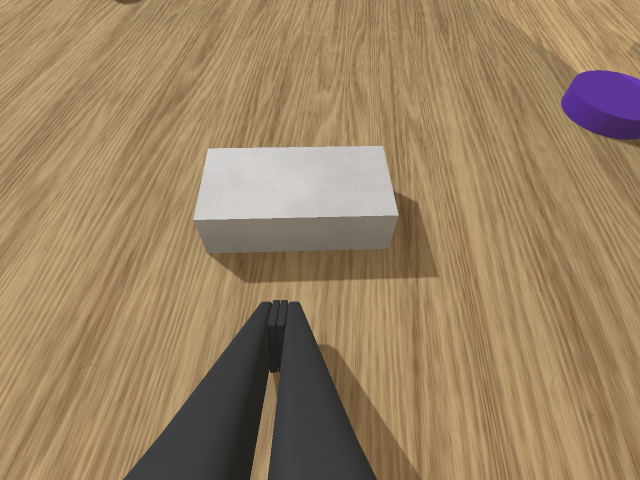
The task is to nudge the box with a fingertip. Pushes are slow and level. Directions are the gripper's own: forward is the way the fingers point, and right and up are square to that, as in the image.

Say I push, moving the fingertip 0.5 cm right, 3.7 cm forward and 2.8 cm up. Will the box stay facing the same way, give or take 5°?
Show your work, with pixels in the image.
The push goes from (281, 322) to (297, 218).
In the image, it goes mostly up.
The center of mass is at (297, 198).
The push's line passes through the center of mass.
Pushing up, through the center of mass, slides it with almost no turn.
Answer: Yes
